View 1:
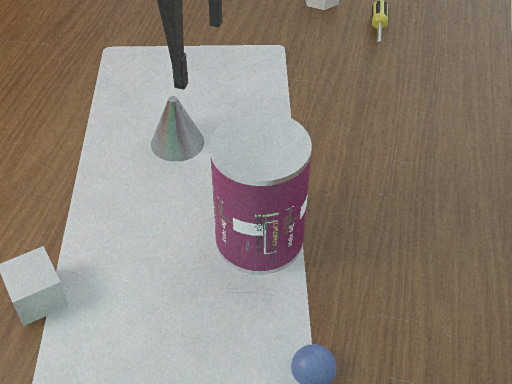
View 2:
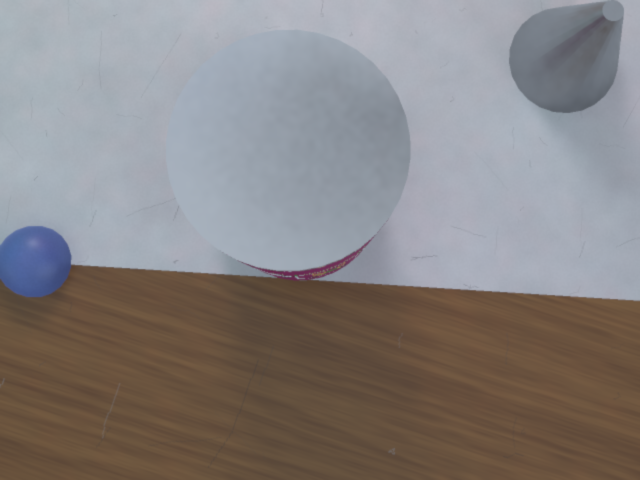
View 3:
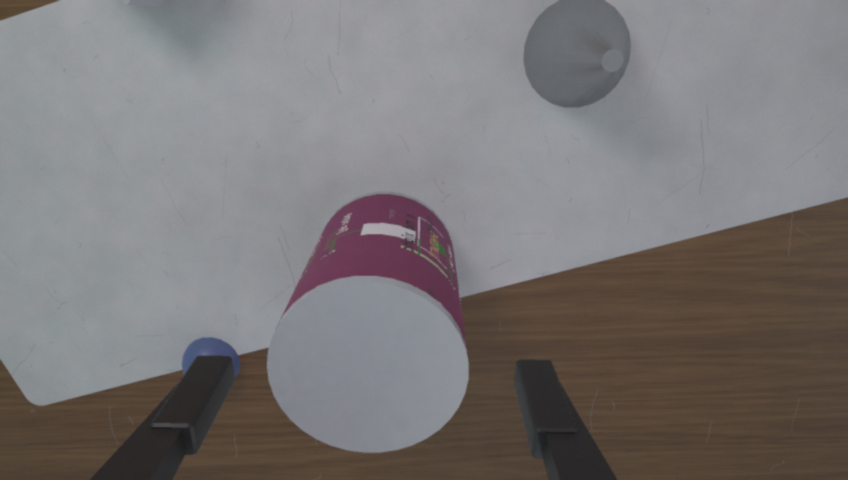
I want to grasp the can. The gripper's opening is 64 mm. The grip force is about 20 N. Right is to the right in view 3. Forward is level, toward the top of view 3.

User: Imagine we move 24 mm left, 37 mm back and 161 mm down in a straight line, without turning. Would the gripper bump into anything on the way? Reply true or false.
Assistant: true
